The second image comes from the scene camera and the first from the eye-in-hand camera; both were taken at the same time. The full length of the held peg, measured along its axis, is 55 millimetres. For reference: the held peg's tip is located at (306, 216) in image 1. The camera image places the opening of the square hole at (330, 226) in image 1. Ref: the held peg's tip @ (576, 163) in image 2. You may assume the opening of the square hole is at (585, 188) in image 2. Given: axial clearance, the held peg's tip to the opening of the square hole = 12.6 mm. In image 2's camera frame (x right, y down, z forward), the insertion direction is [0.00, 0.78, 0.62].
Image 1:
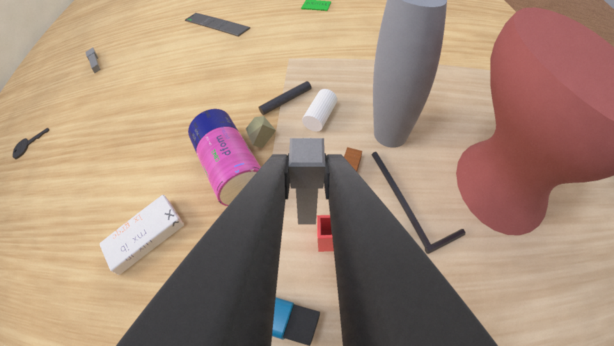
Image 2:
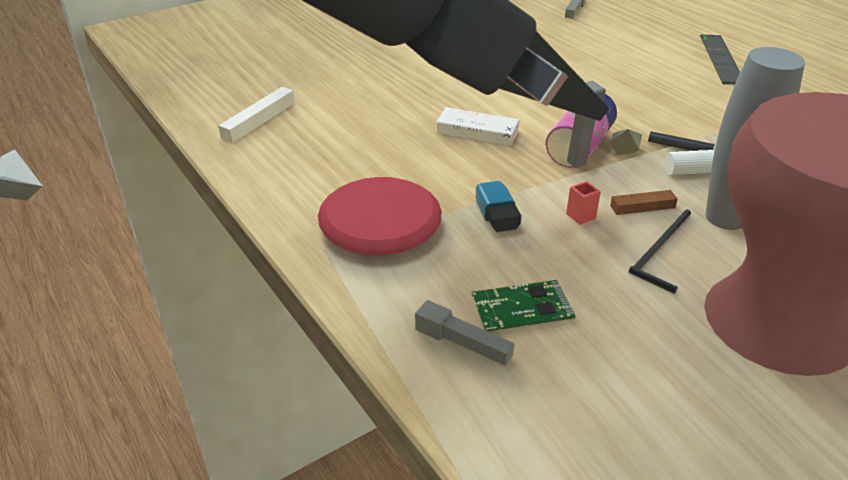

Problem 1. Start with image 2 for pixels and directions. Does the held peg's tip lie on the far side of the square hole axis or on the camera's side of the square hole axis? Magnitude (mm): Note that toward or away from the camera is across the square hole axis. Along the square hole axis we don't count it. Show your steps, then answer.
Image 2: tip at (576, 163), square hole at (585, 188)
Image 1: tip at (306, 216), square hole at (330, 226)
Let g be the gap along the axis, d the offset away from image 2's camera, and s the offset to the right in image 2
s ≈ -8.0 mm
In image 2 it looks 15.2 mm out along the axis: 0.83 g + 0.55 d + 0.01 s = 15.2
In image 1 it looks -11.7 mm across the axis (right is positive): -0.76 d + 0.65 s = -11.7
Solving: g = 12.7 mm, d = 8.6 mm
Final answer: 8.6 mm to the far side

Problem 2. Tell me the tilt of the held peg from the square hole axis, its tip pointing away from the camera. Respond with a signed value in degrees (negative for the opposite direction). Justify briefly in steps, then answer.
If it were straight, the held peg would be seen about 58° from end-on
It's seen about 56° from end-on
Its rear end leans 58 - 56 = 2° towards the camera, so its tip points away from the camera
Final answer: 2

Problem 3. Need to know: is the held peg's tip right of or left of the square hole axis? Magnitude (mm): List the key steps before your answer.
Tip at (576, 163), square hole at (585, 188)
Gap along the axis ≈ 12.6 mm
Pushed straight in, it lands at (574, 179)
Its miss has a component of 12.7 px left
Scale that way ≈ 1.59 px/mm
Offset = 12.7 / 1.59 = 8.0 mm
Final answer: 8.0 mm left
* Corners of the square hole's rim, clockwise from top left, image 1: (320, 217), (339, 217), (339, 234), (320, 235)
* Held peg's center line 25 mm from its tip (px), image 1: (306, 192)
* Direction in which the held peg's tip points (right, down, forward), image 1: [0.00, 0.54, 0.84]
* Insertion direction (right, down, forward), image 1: [0.05, 0.54, 0.84]
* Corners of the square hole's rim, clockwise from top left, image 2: (574, 186), (586, 182), (596, 190), (584, 194)
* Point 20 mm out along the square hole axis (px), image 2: (589, 161)
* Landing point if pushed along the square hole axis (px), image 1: (308, 226)

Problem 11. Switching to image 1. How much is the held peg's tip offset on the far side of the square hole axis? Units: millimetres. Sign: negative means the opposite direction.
0.5
